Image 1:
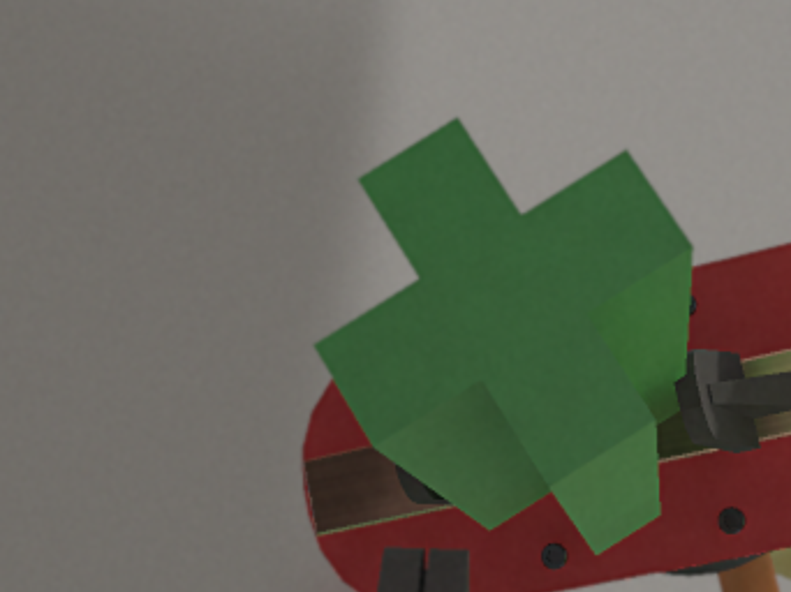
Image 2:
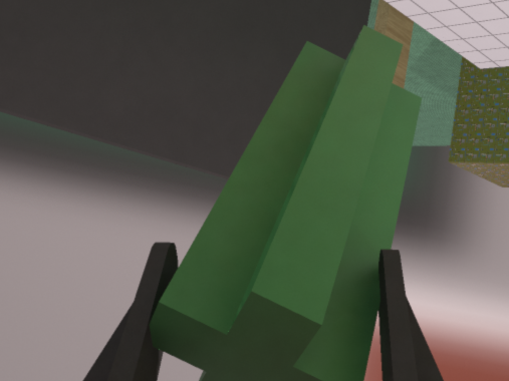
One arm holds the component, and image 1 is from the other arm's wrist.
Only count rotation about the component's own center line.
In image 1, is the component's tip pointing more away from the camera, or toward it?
toward
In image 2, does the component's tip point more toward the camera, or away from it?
away
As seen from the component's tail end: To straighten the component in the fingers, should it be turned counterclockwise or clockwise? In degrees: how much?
counterclockwise, 22°
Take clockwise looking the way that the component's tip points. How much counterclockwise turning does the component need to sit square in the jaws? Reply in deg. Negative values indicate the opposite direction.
+22
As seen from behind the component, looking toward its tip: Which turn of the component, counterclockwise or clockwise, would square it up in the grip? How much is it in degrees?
counterclockwise, 22°
